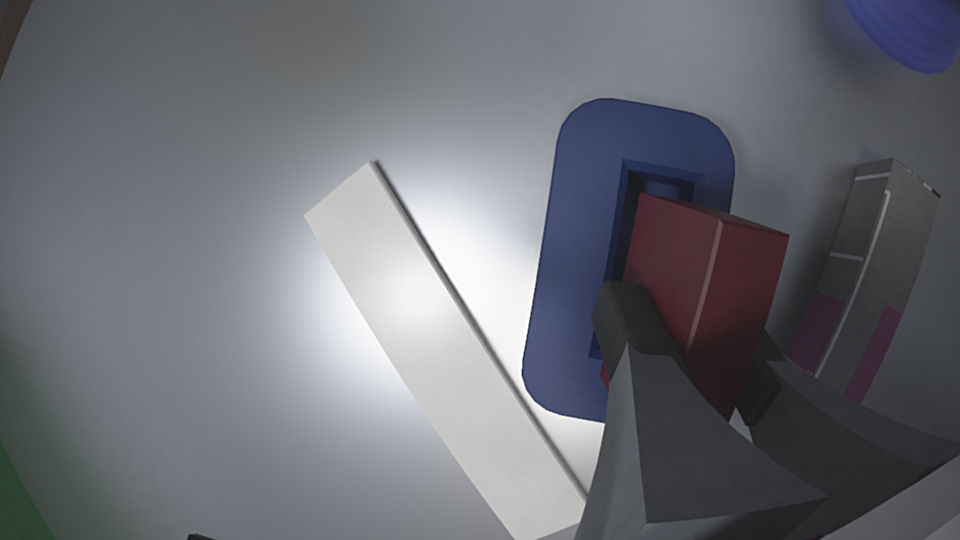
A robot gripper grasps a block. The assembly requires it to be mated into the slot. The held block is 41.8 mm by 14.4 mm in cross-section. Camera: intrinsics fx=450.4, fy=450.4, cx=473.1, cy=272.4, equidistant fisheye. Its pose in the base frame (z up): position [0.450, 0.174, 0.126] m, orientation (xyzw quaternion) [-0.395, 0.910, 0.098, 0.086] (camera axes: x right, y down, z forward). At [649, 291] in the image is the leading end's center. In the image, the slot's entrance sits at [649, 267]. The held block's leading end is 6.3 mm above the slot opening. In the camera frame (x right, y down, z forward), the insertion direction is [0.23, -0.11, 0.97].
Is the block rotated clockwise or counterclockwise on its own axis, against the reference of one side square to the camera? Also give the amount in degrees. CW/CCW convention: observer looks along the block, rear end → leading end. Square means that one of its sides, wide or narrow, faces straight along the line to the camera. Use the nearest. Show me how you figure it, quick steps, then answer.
Across its leading end, its midline runs from [627, 373] to [669, 200]
Square to the camera, that would run from [590, 360] to [705, 220]
So it's rolled about 30° counterclockwise
Answer: counterclockwise, 30 degrees
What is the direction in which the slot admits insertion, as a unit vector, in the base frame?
[0.00, 0.00, -1.00]
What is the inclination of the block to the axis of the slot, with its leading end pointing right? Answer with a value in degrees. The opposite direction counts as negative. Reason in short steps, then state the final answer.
Leading end at [649, 291]
30 mm back along its center line: [715, 350]
If it were straight, that would be at [677, 321]
The difference has a component of 43.7 px right
At about 5.85 px/mm, that's 43.7 / 5.85 = 7.5 mm
Its rear end leans asin(7.5 / 30) = 14° that way, so its leading end points left
Answer: -14
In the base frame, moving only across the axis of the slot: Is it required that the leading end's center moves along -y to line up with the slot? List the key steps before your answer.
Move right ≈ 0.7 mm, along [-0.69, -0.72, 0.00]
Move down in the image ≈ -4.7 mm, along [-0.72, 0.69, 0.00]
y: 0.7 × -0.72 + -4.7 × 0.69 = -3.7 mm
Answer: yes
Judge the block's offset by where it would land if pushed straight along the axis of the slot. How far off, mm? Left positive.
0.7 mm
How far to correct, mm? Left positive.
-0.7 mm
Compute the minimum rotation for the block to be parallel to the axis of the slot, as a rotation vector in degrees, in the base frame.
[-4, 17, 0]
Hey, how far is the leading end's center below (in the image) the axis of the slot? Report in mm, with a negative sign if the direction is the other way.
4.7
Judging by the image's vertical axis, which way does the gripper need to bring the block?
Up
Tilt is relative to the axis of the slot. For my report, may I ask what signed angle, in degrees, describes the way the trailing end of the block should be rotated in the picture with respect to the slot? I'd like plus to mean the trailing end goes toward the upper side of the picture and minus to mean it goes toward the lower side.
+10°
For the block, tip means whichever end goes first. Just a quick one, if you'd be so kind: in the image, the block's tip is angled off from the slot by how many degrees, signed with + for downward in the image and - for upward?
-10°
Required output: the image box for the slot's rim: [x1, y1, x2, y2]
[597, 168, 697, 362]
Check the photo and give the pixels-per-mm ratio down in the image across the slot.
4.3
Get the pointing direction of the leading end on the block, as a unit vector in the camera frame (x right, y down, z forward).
[-0.02, -0.28, 0.96]
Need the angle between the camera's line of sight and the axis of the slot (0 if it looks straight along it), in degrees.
10 degrees
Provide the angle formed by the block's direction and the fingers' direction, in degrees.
15 degrees
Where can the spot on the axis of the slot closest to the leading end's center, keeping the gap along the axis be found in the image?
[653, 270]
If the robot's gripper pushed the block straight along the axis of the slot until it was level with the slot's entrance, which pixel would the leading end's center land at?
[645, 287]
